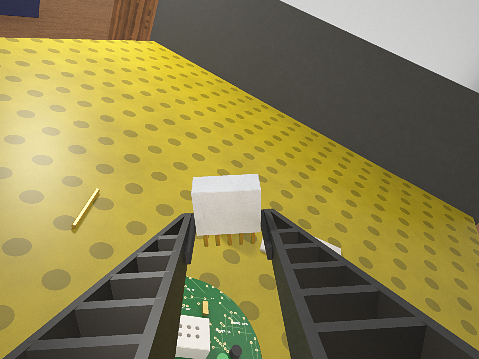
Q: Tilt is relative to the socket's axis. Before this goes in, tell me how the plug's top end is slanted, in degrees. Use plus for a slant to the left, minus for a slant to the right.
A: +20.8°
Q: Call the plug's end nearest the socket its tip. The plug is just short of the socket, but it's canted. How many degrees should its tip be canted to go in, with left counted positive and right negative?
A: +20.8°
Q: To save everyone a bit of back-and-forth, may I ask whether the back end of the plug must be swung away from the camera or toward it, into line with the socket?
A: Away
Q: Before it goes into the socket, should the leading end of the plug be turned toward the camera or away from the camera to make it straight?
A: toward
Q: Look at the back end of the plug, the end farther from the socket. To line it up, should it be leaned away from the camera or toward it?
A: Away
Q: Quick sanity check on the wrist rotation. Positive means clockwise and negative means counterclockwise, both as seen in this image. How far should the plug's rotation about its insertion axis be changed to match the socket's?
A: -2.6°
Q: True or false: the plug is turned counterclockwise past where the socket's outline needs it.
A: False
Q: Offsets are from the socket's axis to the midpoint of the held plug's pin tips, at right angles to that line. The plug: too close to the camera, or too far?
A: Too close
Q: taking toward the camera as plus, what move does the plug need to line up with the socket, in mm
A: -4.0 mm
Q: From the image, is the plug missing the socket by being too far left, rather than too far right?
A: No
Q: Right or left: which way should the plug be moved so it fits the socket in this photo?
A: left
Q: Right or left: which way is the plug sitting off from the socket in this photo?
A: right
